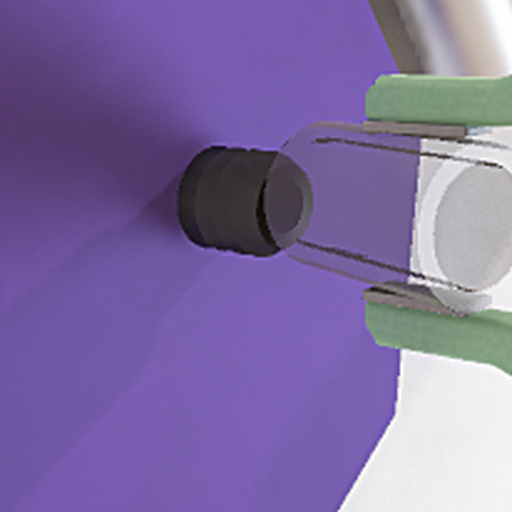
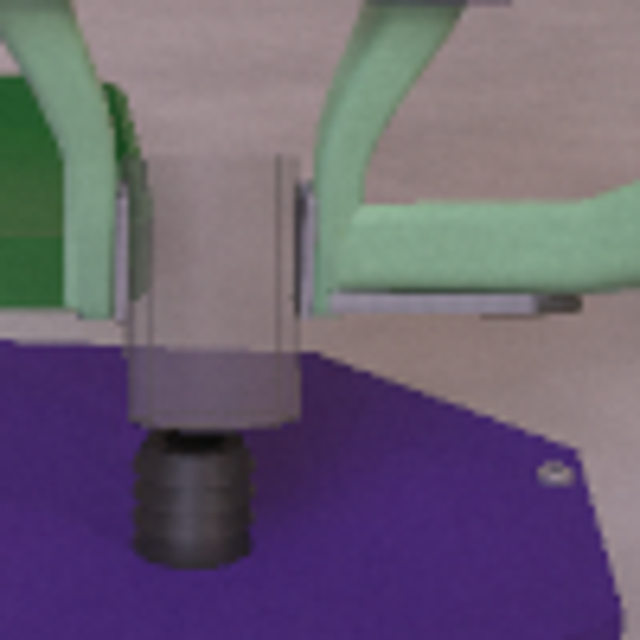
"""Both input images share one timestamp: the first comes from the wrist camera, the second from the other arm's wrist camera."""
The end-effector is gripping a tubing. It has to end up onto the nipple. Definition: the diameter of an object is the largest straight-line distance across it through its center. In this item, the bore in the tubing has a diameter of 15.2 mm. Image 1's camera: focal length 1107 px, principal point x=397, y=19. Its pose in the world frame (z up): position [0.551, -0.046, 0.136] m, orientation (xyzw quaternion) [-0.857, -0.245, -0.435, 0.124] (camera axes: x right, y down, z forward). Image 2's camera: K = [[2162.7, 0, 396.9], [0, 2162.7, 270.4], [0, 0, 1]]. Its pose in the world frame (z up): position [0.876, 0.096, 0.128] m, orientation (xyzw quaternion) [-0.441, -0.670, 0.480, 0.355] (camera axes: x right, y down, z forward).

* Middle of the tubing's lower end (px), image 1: x=324, y=192
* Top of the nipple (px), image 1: x=285, y=206
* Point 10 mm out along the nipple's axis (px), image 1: x=342, y=213
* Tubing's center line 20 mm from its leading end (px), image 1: x=421, y=213
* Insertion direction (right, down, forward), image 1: [-0.81, 0.00, 0.59]
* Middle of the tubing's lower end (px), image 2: x=213, y=419
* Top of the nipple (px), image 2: x=194, y=439
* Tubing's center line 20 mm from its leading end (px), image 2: x=212, y=247
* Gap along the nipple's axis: 3.8 mm
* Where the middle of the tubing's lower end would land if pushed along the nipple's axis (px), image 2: x=212, y=450
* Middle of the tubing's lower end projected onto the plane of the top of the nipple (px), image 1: x=303, y=190
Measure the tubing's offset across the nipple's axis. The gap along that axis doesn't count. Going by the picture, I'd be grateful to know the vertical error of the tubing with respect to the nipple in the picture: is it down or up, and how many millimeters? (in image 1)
Up, 2.5 mm
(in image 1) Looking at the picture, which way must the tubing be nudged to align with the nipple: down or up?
Down
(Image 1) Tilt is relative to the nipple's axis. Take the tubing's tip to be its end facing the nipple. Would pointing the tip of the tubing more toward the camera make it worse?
No
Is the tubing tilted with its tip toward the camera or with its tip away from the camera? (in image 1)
It's tilted 13° with its tip away from the camera.
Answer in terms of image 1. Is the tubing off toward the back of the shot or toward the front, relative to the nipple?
Toward the back
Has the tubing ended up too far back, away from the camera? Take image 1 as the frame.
Yes
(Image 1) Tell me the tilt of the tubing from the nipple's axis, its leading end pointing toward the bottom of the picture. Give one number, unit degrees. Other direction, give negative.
-3
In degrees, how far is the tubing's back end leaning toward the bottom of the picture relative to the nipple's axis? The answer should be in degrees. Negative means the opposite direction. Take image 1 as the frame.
3
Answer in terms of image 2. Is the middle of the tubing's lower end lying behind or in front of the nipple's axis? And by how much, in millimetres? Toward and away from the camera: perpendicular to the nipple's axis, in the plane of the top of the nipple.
In front, 3.4 mm
